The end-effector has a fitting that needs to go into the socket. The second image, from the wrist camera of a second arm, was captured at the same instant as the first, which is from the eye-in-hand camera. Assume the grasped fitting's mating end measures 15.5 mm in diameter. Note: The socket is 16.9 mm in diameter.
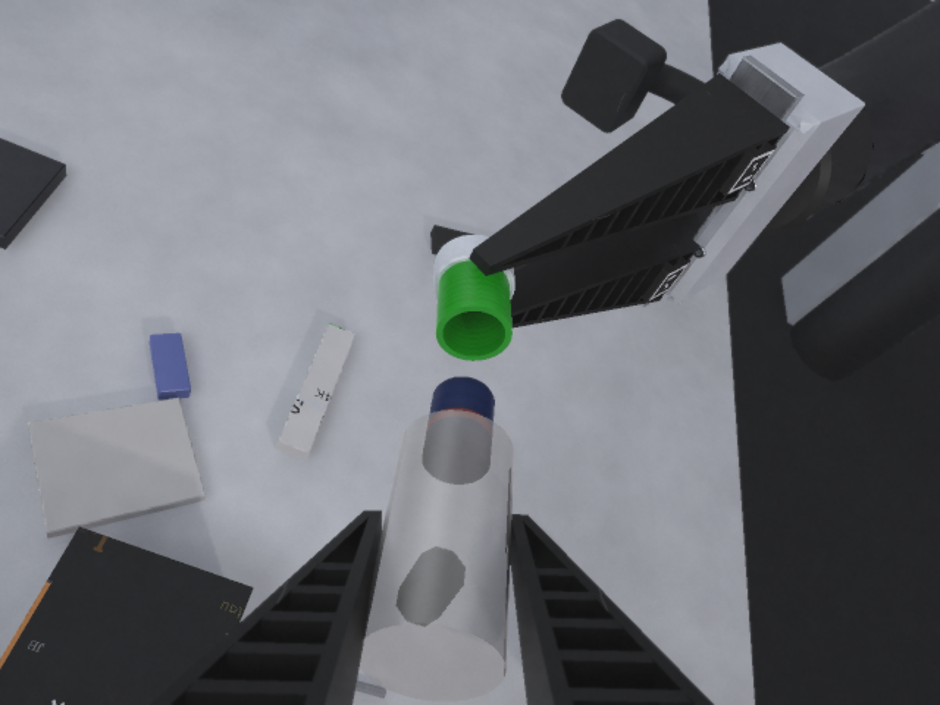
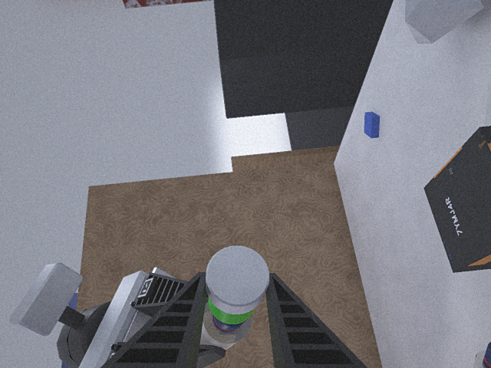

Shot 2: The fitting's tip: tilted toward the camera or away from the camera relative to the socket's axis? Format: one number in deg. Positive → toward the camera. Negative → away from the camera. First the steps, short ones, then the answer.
Tip at [233, 310]
50 mm back along its center line: [219, 326]
If it were straight, that would be at [227, 335]
The difference has a component of 7.6 px away from the camera
At about 1.77 px/mm, that's 7.6 / 1.77 = 4.3 mm
Its rear end leans asin(4.3 / 50) = 5° that way, so its tip points toward the camera
Final answer: 5
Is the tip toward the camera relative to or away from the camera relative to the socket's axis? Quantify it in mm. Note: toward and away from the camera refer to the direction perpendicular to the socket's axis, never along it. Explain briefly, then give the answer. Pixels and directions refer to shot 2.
Shot 2: tip at [233, 310], socket at [232, 299]
Shot 1: tip at [463, 398], socket at [474, 334]
Let g be the gap along the axis, d the offset away from shot 2's camera, and s the offset to the right in shot 2
s ≈ 1.4 mm
In shot 2 it looks 4.6 mm out along the axis: 0.32 g - 0.95 d + 0.01 s = 4.6
In shot 1 it looks 15.9 mm out along the axis: 0.7 g - 0.08 d + 0.71 s = 15.9
Solving: g = 21.6 mm, d = 2.4 mm
Final answer: away, 2.4 mm
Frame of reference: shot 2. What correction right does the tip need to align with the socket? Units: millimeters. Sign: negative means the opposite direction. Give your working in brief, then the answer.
Tip at [233, 310], socket at [232, 299]
Gap along the axis ≈ 21.8 mm
Pushed straight in, it lands at [236, 295]
Its miss has a component of 3.2 px right
Scale that way ≈ 2.32 px/mm
Offset = 3.2 / 2.32 = 1.4 mm
Final answer: -1.4
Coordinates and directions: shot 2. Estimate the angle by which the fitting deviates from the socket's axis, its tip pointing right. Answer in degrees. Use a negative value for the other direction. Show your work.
Tip at [233, 310]
50 mm back along its center line: [219, 326]
If it were straight, that would be at [227, 335]
The difference has a component of 9.2 px left
At about 1.69 px/mm, that's 9.2 / 1.69 = 5.4 mm
Its rear end leans asin(5.4 / 50) = 6° that way, so its tip points right
Final answer: 6
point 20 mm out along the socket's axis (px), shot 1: [474, 390]
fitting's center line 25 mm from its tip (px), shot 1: [454, 475]
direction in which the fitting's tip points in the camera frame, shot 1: [0.08, -0.62, 0.78]
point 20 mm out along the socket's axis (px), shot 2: [229, 313]
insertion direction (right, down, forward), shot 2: [0.09, -0.58, -0.81]
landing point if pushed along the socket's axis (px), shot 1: [464, 337]
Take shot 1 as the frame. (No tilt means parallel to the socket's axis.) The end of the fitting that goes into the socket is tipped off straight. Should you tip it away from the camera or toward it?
toward
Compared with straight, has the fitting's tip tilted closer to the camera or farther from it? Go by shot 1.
Farther from the camera.
